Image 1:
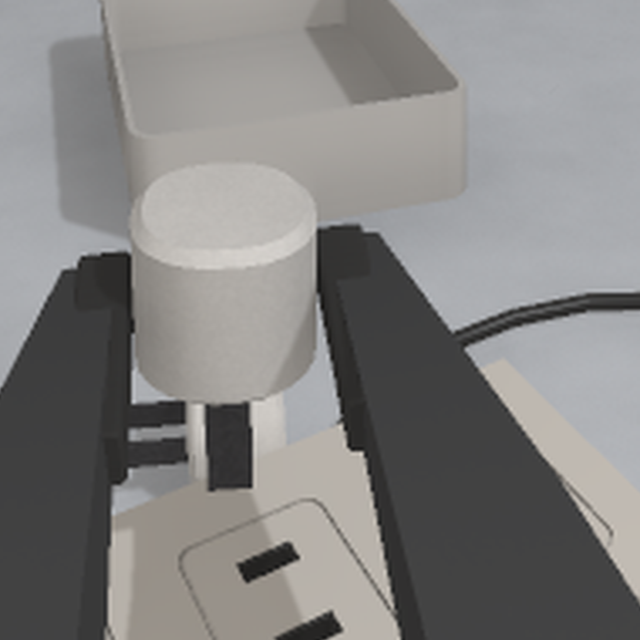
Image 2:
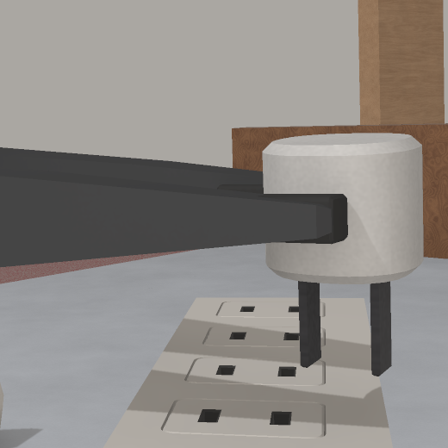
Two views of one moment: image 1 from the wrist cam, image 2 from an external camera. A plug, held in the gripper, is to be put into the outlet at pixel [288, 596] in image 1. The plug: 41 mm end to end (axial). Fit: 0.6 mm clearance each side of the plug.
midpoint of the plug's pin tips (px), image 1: (227, 454)
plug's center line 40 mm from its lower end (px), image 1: (223, 208)
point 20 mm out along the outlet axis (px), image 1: (281, 474)
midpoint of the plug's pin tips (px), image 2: (345, 367)
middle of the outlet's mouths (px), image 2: (245, 416)
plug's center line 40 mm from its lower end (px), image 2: (340, 143)
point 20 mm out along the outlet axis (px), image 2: (241, 308)
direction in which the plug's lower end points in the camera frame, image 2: [0.06, 0.99, 0.13]
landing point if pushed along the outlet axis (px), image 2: (346, 419)
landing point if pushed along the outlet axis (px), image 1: (230, 506)
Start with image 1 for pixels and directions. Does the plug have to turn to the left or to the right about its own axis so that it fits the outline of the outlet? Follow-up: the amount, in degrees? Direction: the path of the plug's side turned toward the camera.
right, 20.2 deg
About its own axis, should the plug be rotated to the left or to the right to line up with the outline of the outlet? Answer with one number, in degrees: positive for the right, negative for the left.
20.2
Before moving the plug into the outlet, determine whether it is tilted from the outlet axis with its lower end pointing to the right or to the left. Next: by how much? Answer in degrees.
left, 2.3 deg
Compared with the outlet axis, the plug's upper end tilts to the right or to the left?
right
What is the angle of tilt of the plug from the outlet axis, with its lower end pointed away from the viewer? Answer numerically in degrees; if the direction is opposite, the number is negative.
-0.8
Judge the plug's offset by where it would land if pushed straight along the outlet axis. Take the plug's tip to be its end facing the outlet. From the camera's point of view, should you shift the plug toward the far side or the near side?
The near side
